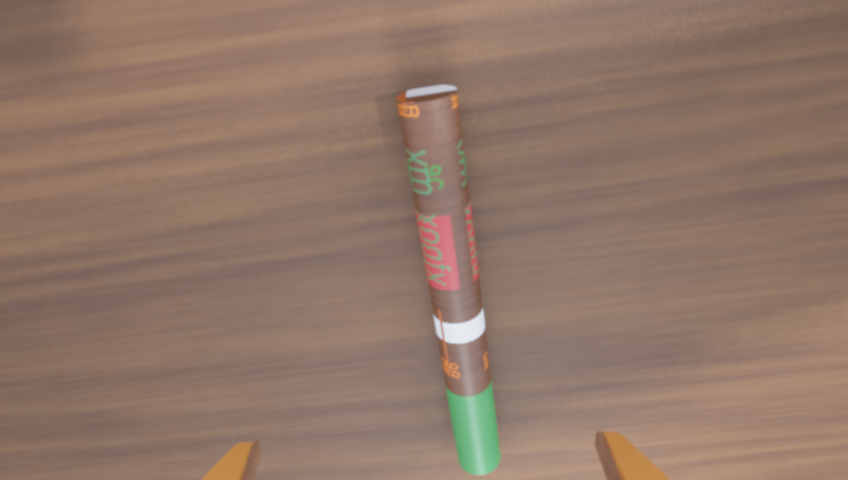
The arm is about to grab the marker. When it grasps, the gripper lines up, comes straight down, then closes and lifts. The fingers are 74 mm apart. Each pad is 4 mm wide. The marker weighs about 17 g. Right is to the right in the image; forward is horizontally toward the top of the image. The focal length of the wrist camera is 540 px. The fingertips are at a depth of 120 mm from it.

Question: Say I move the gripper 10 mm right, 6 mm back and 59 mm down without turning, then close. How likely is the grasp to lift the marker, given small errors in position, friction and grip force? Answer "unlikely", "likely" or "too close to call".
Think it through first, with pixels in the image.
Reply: Open fingertips: (341, 310) and (570, 304)
Their height above the table: 7 mm
Way in: clear.
The fingers overlap it by 9 mm from their tips.
Width at the pads: 16 mm
Once gripped, the pads press on it about 5° from head-on.
Weight: about 17 g
Center of mass: (458, 311), 1 mm horizontally from the middle of where it's gripped
The pads can hold that.
Answer: likely

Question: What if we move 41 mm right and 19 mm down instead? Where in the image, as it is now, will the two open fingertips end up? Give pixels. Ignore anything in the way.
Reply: (442, 383) and (733, 375)

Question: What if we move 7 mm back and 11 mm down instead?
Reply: (276, 432) and (577, 423)

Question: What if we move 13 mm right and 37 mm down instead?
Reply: (341, 338) and (602, 330)
